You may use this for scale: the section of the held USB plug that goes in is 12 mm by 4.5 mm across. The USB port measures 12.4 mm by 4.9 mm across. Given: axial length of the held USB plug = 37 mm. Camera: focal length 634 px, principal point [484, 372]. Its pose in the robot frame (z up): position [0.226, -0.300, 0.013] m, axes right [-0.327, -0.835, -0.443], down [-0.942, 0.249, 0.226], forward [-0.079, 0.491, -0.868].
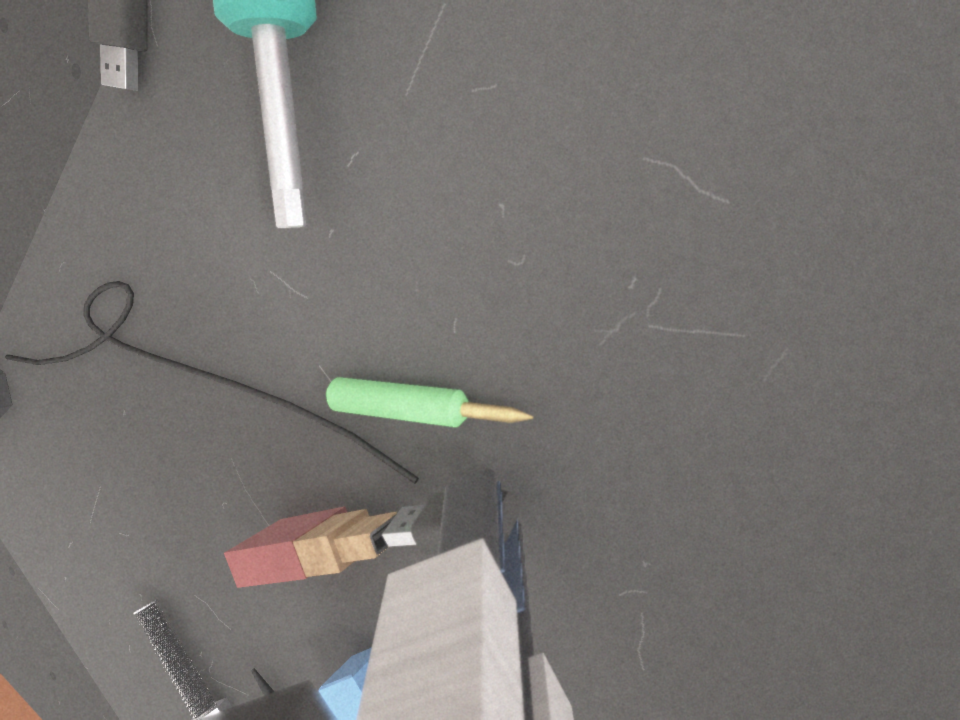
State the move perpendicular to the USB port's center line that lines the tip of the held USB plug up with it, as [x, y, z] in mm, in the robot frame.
[-1.8, 0.0, 0.2]

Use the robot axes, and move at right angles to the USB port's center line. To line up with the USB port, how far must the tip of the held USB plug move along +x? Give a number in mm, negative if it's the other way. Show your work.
Move toward the bottom of the picture ≈ 1.7 mm, along [-0.94, 0.00, 0.33]
Move to the far side ≈ 0.5 mm, along [-0.33, 0.00, -0.94]
x: 1.7 × -0.94 + 0.5 × -0.33 = -1.8 mm
=> -1.8

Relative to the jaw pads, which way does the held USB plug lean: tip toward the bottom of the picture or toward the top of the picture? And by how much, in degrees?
2° up

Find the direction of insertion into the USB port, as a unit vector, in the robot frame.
[0.00, 1.00, 0.00]

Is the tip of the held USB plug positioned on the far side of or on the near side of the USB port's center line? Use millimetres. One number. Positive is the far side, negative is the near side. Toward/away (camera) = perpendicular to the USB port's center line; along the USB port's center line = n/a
-0.5

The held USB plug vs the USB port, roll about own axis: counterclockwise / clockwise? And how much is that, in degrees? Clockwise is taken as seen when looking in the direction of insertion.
15° counterclockwise

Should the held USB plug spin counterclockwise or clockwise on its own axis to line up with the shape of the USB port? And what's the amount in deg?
15° clockwise

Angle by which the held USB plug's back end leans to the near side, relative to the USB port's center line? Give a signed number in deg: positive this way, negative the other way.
0

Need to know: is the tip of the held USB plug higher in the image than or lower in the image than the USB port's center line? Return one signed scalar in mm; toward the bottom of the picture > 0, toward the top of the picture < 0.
-1.7

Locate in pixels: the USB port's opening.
[387, 533]

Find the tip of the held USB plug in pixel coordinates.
[395, 526]

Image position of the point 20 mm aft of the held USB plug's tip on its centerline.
[452, 521]

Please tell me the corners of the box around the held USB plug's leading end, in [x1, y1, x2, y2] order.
[381, 506, 408, 547]

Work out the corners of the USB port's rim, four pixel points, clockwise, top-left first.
[371, 535], [396, 517], [401, 532], [377, 551]

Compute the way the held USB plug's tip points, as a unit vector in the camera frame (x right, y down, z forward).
[-0.85, 0.19, 0.50]

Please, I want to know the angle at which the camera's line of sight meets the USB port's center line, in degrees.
49

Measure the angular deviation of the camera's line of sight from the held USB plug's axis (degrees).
50

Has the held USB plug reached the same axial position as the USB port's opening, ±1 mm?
No

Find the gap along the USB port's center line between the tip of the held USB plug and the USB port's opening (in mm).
3.7

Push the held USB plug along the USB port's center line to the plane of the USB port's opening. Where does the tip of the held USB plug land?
[385, 527]

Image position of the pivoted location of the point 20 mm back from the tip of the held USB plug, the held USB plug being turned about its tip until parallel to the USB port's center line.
[452, 516]
